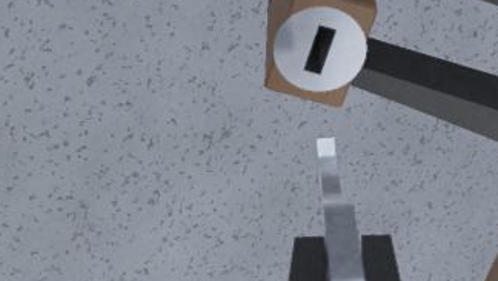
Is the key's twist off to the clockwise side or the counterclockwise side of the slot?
counterclockwise
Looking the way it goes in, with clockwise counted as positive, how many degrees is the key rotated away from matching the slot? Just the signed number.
-20.0
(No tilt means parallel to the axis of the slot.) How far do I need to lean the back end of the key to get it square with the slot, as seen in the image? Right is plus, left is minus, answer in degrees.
-1.8°
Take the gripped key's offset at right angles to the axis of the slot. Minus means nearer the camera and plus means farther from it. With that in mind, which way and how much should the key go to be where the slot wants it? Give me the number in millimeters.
-9 mm
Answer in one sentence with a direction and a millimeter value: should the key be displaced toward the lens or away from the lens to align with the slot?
It should be displaced 9 mm toward the lens.
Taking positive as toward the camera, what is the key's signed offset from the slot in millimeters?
-9 mm
